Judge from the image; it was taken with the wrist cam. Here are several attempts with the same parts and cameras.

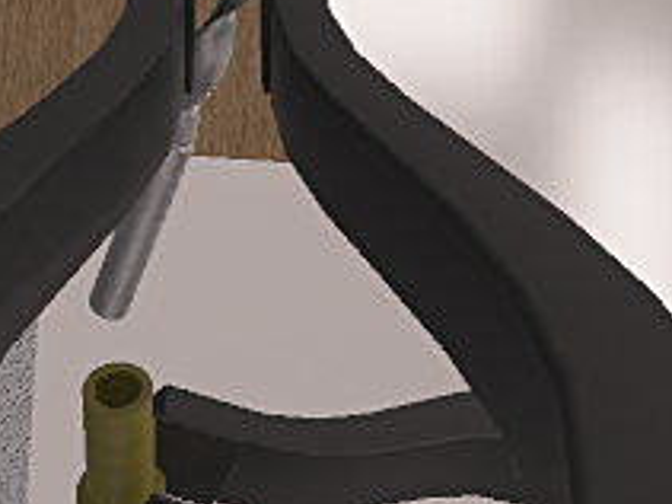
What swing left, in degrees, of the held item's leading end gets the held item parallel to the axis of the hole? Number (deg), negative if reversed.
-19

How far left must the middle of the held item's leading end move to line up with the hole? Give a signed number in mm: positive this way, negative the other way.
-1.0

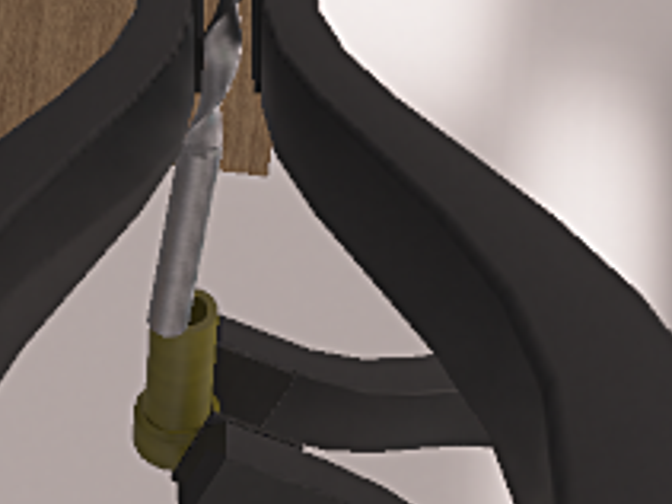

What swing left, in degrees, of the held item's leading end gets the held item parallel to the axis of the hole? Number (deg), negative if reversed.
-6

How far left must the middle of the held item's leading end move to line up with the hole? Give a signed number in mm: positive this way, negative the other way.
-2.2

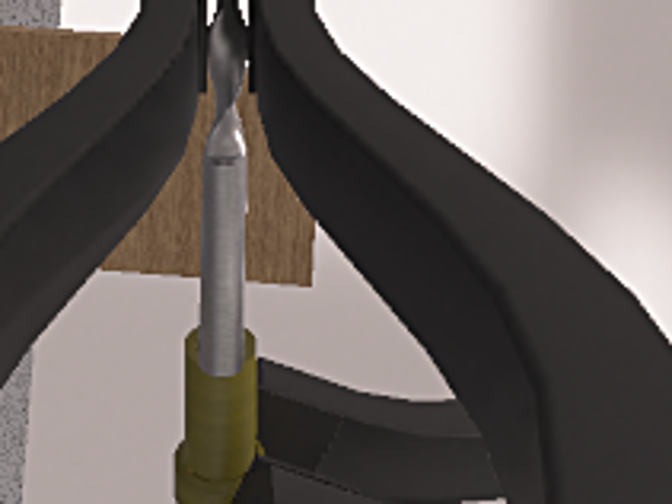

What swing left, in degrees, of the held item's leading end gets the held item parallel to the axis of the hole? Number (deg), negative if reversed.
0
